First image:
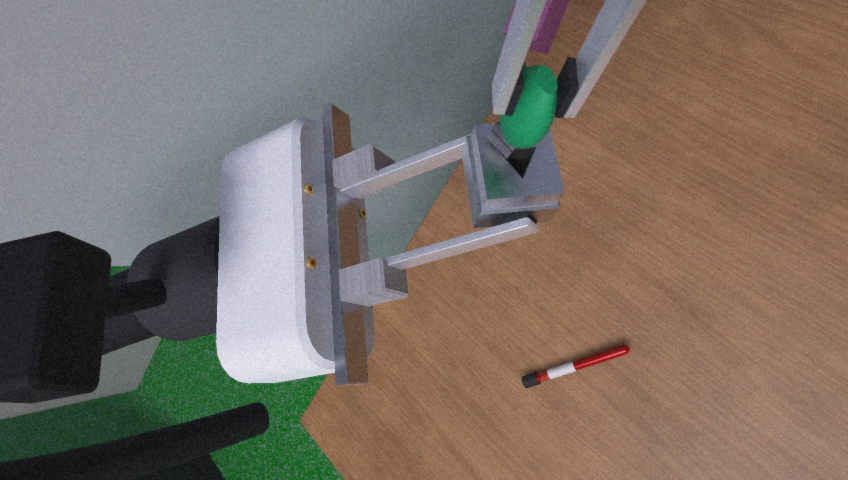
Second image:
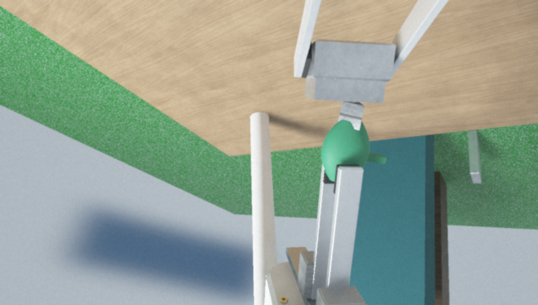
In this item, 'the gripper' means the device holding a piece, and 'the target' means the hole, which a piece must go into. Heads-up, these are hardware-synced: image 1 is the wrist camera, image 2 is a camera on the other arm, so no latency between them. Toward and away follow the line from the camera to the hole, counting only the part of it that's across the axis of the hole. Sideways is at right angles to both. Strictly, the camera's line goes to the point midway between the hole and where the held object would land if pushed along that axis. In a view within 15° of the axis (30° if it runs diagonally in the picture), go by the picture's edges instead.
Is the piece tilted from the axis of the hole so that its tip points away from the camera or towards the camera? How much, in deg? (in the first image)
0°
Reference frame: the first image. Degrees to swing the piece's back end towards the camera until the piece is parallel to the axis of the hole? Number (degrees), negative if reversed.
0
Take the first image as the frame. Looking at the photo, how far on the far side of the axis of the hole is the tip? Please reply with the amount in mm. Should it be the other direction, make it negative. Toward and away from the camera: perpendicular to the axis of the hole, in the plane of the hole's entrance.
2.2
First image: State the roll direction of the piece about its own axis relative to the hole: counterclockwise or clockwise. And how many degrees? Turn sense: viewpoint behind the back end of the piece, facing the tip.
6° counterclockwise
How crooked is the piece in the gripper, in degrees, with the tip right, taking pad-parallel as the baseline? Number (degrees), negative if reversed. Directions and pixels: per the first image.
-7
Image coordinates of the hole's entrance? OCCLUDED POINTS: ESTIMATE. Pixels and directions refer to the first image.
[518, 158]
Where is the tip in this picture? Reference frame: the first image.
[502, 143]
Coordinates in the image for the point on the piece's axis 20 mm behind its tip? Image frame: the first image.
[523, 114]
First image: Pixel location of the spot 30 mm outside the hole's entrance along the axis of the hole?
[543, 108]
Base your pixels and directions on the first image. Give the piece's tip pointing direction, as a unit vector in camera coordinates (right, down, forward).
[-0.17, 0.28, 0.94]
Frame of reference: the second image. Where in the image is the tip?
[355, 103]
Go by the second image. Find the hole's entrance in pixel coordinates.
[340, 99]
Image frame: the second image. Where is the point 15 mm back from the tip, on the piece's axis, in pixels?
[348, 135]
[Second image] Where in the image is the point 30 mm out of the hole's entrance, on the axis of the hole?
[334, 161]
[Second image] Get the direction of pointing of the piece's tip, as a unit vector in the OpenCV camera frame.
[0.12, -0.94, -0.33]
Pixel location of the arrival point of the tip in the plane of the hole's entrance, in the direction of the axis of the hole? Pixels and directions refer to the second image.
[355, 100]
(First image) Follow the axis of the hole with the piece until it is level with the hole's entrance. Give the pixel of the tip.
[501, 145]
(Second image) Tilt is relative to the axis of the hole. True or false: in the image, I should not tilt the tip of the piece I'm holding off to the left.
False
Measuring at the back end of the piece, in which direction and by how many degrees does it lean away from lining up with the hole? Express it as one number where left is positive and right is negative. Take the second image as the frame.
+5°
